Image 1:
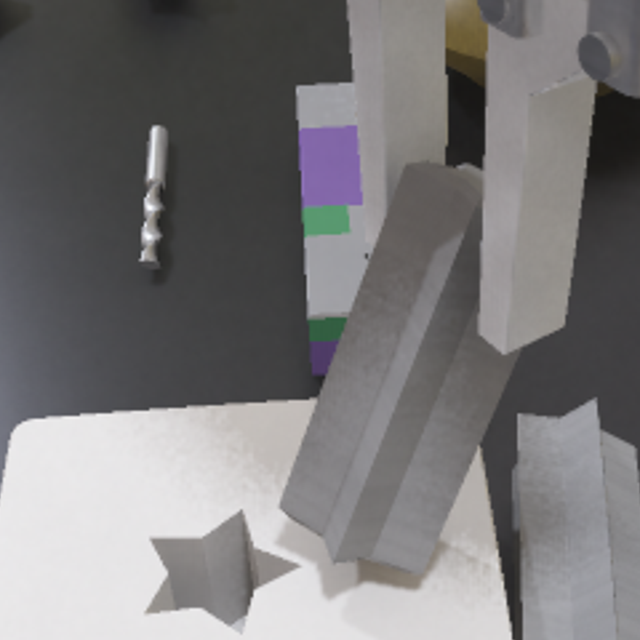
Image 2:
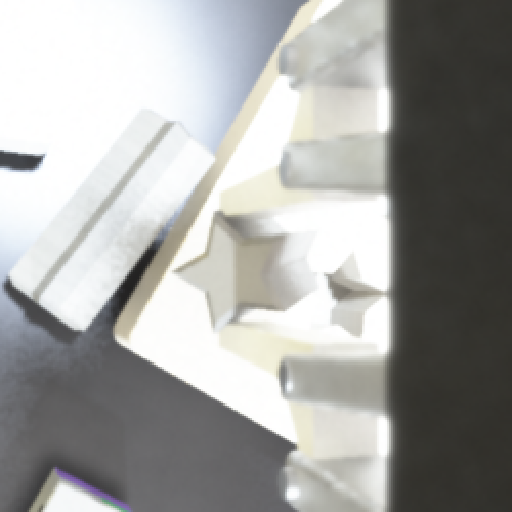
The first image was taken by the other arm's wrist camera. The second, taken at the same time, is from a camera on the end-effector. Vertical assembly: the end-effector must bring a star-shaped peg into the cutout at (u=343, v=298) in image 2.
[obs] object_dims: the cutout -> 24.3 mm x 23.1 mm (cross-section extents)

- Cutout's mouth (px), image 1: (215, 570)
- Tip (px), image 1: (353, 538)
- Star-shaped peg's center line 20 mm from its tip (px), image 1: (403, 417)
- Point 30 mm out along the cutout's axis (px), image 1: (190, 420)
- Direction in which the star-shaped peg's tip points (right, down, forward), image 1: [-0.31, 0.80, 0.51]
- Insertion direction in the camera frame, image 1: [0.06, 0.63, 0.77]
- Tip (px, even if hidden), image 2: (281, 257)
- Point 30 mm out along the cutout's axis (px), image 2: (397, 302)
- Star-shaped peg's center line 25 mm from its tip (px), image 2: (261, 263)
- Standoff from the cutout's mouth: 5 mm
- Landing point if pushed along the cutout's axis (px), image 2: (275, 257)
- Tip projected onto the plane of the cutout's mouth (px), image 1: (354, 559)
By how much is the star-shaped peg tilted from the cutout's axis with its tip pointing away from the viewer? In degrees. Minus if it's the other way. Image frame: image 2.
28
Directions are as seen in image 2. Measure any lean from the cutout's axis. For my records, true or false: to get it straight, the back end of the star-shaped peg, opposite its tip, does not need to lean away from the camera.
False
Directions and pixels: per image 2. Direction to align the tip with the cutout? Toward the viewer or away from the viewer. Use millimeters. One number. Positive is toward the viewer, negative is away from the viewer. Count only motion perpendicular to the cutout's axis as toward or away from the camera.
-18
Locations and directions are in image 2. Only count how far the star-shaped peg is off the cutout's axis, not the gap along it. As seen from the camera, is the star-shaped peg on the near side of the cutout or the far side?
near
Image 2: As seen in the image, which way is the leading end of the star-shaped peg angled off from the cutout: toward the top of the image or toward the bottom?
top
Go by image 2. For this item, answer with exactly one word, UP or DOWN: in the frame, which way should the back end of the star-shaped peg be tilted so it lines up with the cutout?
UP
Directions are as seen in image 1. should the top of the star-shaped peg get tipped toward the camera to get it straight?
yes
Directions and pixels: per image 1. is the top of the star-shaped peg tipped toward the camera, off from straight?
no
